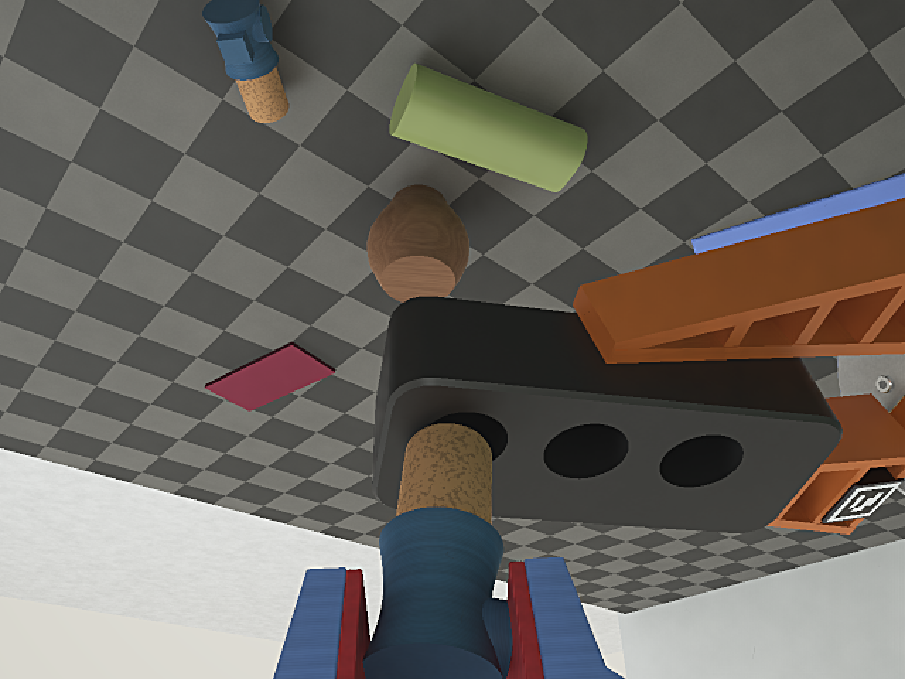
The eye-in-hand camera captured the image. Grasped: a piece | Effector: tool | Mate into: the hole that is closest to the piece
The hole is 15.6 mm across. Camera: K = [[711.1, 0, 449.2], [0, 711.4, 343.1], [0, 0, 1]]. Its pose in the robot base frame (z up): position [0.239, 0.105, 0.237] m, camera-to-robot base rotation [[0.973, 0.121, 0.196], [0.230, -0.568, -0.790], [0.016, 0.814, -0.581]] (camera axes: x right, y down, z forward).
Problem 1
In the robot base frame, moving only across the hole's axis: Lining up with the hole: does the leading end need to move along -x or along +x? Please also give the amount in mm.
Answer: +x, 2.6 mm
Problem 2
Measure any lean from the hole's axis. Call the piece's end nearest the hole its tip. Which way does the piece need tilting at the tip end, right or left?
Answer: Left
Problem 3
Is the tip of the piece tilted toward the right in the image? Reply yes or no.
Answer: yes
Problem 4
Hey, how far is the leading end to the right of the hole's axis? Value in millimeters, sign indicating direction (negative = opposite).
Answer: -2.8
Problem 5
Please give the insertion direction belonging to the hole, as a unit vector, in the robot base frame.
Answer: [0.02, -0.22, -0.98]
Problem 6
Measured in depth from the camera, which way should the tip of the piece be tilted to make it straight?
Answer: Toward the camera
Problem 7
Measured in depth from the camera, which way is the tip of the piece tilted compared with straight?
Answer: Away from the camera
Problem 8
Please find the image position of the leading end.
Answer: (448, 452)
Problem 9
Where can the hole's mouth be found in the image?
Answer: (464, 441)
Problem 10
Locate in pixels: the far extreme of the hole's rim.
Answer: (465, 469)
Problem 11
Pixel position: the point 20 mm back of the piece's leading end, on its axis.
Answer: (441, 548)
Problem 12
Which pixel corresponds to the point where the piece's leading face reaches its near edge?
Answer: (446, 423)
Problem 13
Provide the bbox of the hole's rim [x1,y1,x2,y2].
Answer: [420, 412, 507, 469]
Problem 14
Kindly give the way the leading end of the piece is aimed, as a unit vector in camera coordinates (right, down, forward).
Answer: [0.06, -0.61, 0.79]
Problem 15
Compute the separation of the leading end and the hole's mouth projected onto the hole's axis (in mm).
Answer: 1.9 mm
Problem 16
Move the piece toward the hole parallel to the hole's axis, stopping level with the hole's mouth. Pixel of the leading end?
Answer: (448, 444)
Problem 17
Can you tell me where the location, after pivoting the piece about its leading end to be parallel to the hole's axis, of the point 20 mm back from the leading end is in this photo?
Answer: (455, 554)
